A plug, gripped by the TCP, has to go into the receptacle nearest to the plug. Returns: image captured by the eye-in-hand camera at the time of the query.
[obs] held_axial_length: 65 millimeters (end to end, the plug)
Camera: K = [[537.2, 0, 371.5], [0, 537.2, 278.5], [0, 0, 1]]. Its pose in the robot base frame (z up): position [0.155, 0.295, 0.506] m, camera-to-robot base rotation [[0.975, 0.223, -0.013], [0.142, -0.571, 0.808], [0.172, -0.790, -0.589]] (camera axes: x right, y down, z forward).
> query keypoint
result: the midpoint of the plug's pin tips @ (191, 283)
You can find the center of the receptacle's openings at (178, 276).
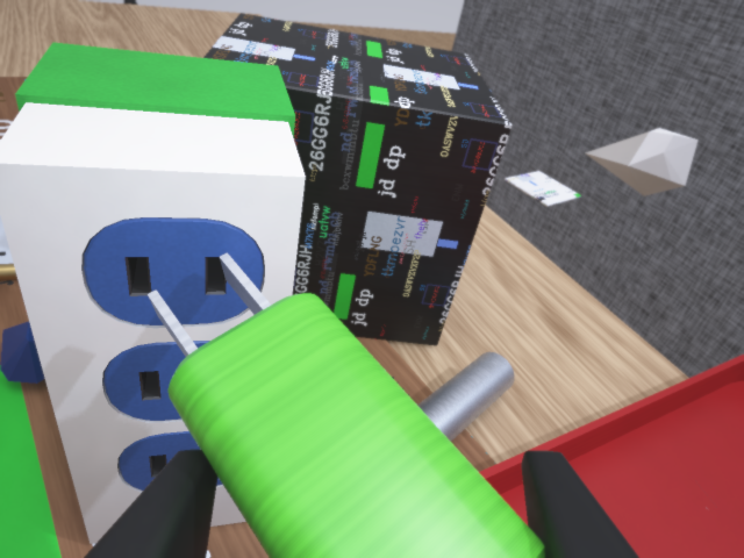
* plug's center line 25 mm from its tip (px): (274, 391)
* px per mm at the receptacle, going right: 6.1
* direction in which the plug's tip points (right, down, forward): [-0.63, -0.63, 0.45]
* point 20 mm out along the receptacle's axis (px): (174, 359)
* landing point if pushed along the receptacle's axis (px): (192, 266)
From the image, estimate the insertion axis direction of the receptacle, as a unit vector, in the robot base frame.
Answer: [-0.38, 0.92, 0.00]
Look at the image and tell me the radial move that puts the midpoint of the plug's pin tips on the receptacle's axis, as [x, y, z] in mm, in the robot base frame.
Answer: [-2.2, -0.9, -2.2]
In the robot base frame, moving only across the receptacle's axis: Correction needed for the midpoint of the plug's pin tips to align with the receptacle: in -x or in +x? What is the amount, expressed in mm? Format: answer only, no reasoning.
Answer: 2 mm -x
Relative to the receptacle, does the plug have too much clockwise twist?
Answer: No.
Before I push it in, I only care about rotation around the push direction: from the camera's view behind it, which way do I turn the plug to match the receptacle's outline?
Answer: Clockwise
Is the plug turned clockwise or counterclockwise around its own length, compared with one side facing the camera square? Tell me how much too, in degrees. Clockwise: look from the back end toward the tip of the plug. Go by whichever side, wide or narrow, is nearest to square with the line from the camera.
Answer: 11° clockwise
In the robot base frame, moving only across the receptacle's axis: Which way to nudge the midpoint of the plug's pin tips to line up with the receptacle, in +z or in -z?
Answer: -z
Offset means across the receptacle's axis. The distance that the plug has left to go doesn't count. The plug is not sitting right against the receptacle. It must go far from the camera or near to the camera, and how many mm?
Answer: Far from the camera, by 2 mm.
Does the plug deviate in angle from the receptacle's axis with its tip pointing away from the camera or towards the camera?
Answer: towards
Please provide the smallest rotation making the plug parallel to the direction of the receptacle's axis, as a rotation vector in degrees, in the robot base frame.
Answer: [-7, -3, -28]
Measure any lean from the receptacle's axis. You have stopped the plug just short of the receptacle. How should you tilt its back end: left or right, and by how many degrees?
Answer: Left, 28°
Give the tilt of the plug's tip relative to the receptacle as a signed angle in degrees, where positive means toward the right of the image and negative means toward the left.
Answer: -28°
